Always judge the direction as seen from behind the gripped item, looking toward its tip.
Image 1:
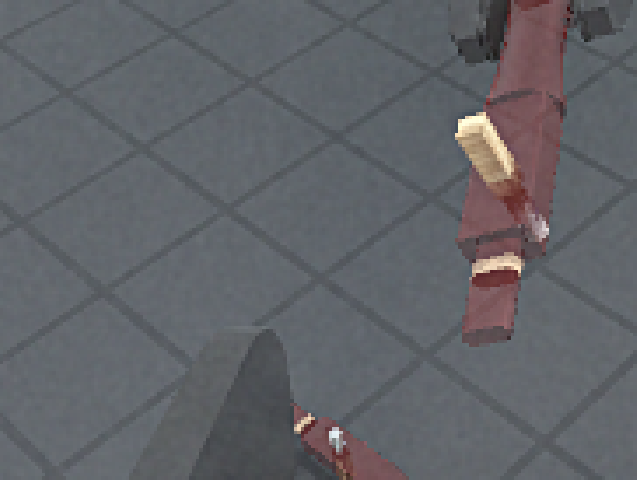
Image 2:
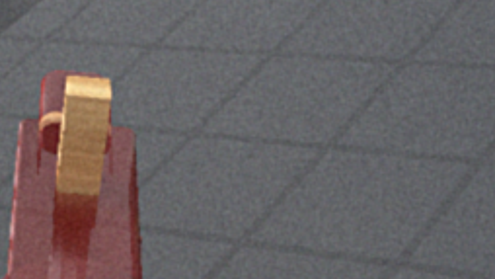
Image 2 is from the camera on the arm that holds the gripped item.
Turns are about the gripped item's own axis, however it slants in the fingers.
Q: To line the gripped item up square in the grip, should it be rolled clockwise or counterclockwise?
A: Counterclockwise

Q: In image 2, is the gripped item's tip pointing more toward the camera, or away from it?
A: Away
